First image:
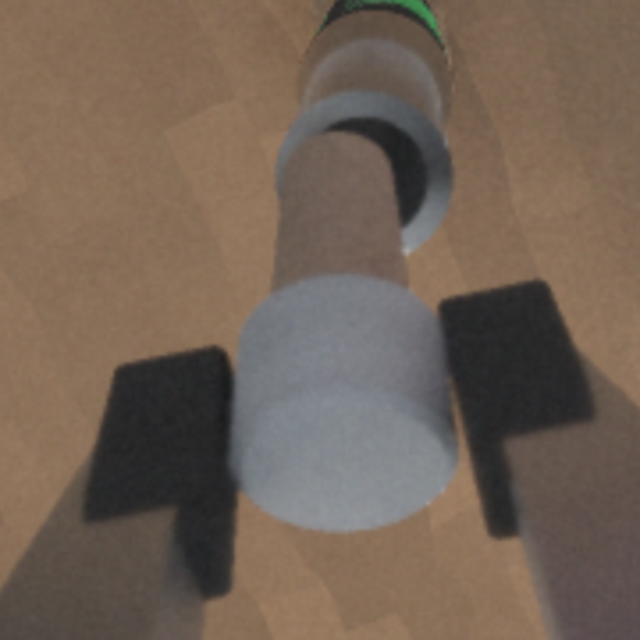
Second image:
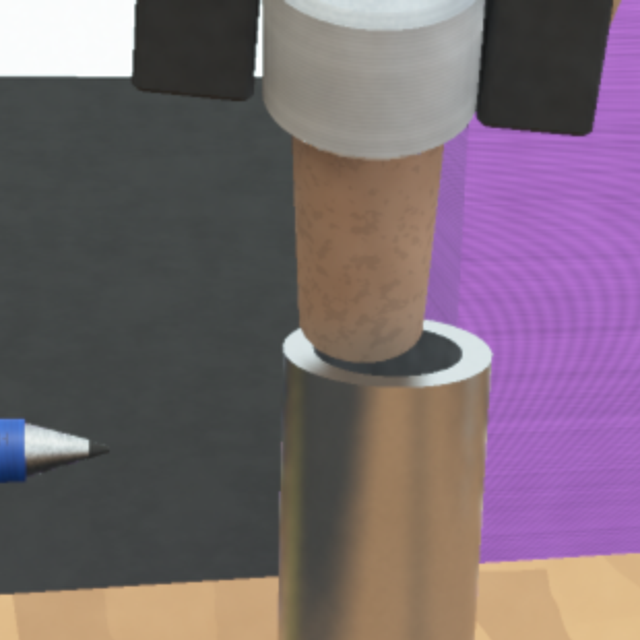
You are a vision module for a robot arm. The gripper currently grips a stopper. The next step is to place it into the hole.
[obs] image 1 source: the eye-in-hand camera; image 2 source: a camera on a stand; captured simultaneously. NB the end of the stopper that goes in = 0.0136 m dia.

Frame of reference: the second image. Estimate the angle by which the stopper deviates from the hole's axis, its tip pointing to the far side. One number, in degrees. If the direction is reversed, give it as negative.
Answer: +22
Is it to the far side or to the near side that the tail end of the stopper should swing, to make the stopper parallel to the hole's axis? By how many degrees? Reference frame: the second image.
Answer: far side, 22°
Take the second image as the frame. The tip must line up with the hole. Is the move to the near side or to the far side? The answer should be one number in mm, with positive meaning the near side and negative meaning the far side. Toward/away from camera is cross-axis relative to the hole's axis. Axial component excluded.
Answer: +1
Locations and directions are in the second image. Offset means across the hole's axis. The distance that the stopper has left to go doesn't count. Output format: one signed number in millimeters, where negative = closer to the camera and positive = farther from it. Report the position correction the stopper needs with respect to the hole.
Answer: -1
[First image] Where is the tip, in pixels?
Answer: (337, 177)
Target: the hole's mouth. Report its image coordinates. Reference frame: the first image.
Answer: (364, 180)
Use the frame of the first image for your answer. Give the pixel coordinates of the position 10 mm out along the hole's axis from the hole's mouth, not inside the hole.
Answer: (361, 205)
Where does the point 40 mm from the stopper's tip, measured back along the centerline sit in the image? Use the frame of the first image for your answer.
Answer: (345, 466)
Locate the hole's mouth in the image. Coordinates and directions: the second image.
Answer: (388, 350)
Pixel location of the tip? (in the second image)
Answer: (361, 321)
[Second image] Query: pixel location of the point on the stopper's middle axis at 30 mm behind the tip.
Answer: (371, 62)
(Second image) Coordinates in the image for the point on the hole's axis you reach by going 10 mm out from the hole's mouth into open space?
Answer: (392, 251)
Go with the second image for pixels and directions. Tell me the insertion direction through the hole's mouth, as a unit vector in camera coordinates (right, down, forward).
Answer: [-0.07, 0.91, 0.40]
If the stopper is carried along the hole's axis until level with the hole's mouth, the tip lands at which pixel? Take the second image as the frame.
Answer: (360, 344)
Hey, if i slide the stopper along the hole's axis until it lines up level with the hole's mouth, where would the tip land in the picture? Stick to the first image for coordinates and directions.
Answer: (339, 171)
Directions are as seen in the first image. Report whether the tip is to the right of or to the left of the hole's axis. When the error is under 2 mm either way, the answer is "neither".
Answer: left
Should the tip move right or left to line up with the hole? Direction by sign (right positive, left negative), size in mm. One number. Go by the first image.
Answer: +3
